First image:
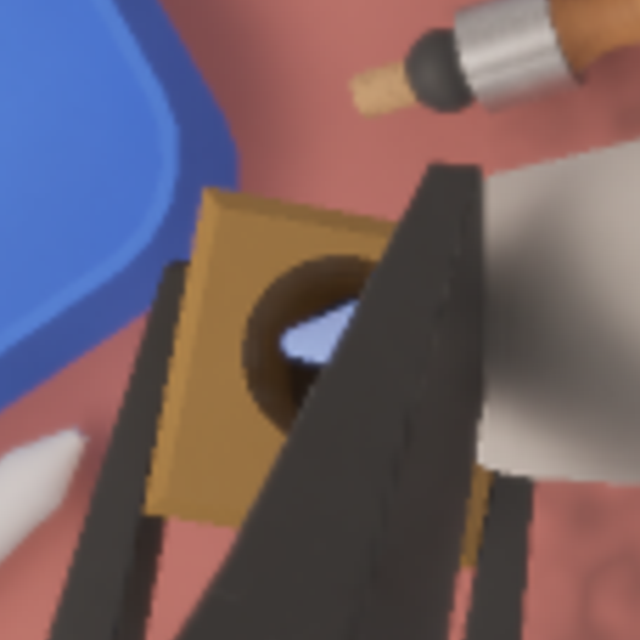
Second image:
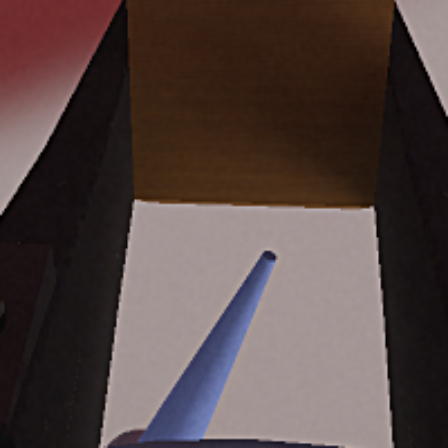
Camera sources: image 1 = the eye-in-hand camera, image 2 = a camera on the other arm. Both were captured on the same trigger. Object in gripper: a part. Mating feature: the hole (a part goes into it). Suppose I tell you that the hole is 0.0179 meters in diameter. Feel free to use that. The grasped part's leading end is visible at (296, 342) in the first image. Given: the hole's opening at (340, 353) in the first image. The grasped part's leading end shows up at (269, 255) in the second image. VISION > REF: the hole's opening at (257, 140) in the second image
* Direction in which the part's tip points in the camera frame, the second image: [0.37, -0.80, -0.48]
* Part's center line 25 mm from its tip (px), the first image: (390, 335)
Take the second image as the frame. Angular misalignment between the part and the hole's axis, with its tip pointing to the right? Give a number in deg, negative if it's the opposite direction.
20
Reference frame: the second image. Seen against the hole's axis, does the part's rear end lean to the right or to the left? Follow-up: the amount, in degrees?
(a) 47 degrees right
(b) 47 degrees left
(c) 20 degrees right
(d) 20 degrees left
d
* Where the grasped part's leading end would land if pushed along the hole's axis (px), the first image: (313, 353)
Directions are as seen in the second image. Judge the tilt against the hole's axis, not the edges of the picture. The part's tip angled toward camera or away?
toward
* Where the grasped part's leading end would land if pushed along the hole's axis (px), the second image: (274, 142)
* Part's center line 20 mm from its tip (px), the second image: (223, 342)
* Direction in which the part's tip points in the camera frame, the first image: [-0.43, 0.03, 0.90]
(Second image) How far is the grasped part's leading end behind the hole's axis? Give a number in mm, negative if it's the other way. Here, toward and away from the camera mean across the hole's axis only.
0
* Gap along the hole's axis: 21 mm
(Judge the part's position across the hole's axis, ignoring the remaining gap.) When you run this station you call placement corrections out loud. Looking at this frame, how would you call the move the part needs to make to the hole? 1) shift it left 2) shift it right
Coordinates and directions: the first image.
2
